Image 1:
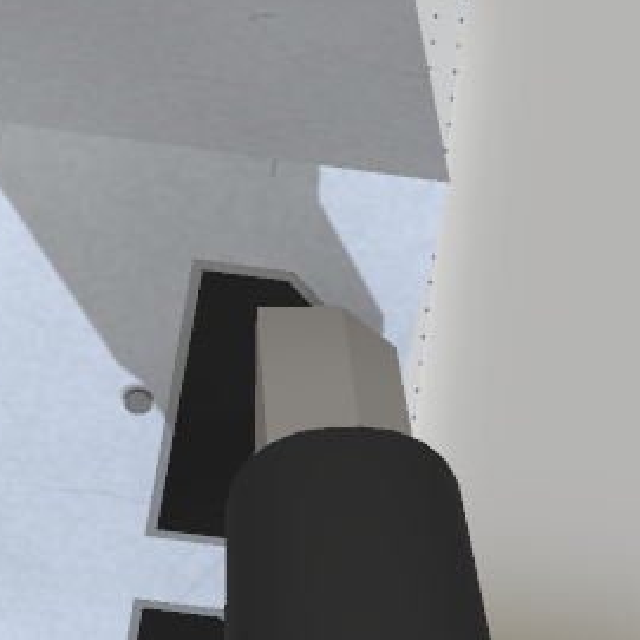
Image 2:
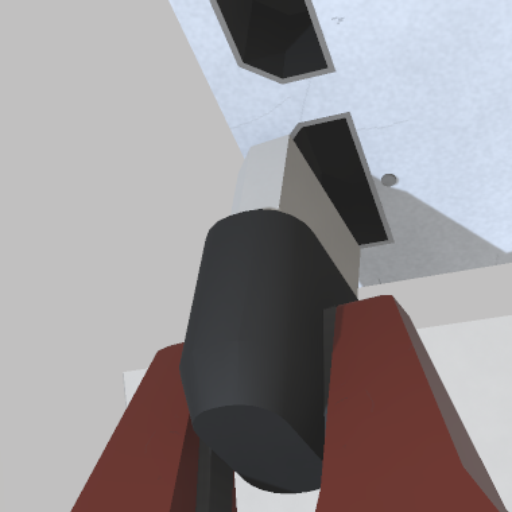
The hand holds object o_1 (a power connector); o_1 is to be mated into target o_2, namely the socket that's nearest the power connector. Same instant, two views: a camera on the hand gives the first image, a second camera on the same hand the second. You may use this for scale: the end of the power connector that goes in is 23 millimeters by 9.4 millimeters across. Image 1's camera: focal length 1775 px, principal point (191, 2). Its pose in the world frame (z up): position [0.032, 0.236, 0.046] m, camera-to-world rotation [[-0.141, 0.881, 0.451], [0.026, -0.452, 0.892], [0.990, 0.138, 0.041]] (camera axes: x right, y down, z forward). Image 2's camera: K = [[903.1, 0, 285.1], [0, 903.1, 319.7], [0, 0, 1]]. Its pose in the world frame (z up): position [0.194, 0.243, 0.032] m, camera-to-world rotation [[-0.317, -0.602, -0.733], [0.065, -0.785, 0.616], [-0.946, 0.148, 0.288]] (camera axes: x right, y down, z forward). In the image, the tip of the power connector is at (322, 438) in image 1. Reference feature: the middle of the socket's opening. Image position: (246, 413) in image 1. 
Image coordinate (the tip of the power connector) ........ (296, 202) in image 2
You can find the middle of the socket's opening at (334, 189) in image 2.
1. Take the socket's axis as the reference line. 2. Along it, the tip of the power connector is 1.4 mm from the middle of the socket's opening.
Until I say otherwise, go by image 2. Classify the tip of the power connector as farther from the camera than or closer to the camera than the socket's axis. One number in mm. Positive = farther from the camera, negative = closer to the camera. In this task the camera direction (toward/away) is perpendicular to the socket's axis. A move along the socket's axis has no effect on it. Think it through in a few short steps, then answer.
Image 2: tip at (296, 202), socket at (334, 189)
Image 1: tip at (322, 438), socket at (246, 413)
Let g be the gap along the axis, d the offset away from image 2's camera, and s the offset to the right in image 2
s ≈ -5.1 mm
In image 2 it looks 2.0 mm out along the axis: 0.69 g + 0.72 d + 0.02 s = 2.0
In image 1 it looks 1.7 mm out along the axis: 0.64 g - 0.67 d - 0.37 s = 1.7
Solving: g = 1.4 mm, d = 1.6 mm
So: +1.6
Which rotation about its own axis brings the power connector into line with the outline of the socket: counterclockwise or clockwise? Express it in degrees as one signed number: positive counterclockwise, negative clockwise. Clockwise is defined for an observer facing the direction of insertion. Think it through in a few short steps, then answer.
Across its tip, its midline runs from (266, 211) to (327, 193)
Matched to the socket, that would run from (264, 208) to (329, 197)
So it's rolled about 8° counterclockwise
So: -8
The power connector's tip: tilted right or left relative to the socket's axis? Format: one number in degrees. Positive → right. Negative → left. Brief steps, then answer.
Tip at (296, 202)
30 mm back along its center line: (273, 384)
If it were straight, that would be at (281, 383)
The difference has a component of 8.6 px left
At about 8.52 px/mm, that's 8.6 / 8.52 = 1.0 mm
Its back end leans asin(1.0 / 30) = 2° that way, so its tip points right
So: +2
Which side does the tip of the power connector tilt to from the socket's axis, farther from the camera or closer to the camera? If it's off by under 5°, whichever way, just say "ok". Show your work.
If it were straight, the power connector would be seen about 45° from end-on
It's seen about 45° from end-on
Its back end leans 45 - 45 = 0°
So: ok
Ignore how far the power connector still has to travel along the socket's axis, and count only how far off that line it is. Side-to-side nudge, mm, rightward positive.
5.1 mm
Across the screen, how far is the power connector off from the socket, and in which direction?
5.1 mm to the left
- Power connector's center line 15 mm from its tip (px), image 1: (340, 603)
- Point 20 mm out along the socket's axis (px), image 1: (247, 634)
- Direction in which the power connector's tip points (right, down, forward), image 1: [-0.01, -0.46, 0.89]
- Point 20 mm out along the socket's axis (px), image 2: (329, 302)
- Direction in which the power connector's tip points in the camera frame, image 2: [0.10, -0.79, 0.60]
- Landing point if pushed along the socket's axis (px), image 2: (297, 195)
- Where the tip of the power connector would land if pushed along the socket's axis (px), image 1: (321, 426)
